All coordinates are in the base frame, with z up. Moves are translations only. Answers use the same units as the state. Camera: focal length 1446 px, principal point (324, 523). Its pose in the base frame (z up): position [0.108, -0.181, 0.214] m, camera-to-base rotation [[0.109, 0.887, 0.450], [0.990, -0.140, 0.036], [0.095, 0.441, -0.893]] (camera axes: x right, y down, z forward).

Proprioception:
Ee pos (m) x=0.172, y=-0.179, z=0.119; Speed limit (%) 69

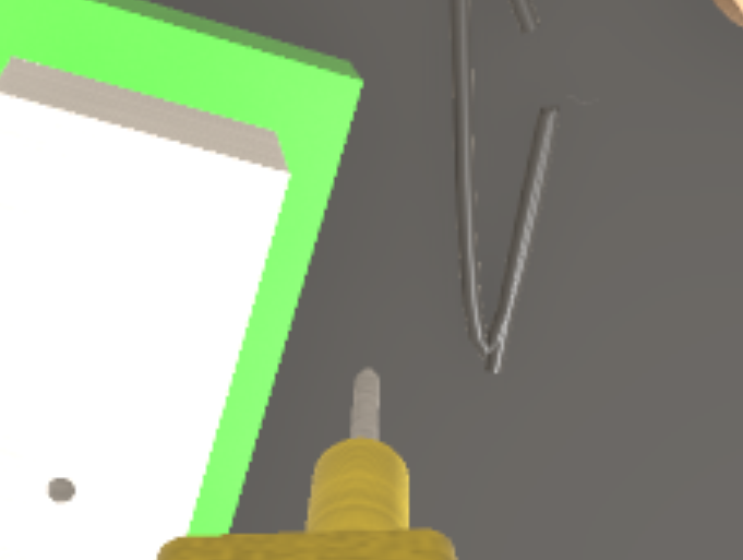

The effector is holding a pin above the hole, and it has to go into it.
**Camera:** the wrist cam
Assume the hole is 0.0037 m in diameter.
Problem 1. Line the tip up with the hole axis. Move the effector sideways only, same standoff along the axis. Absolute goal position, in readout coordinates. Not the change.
x=0.183, y=-0.220, z=0.119
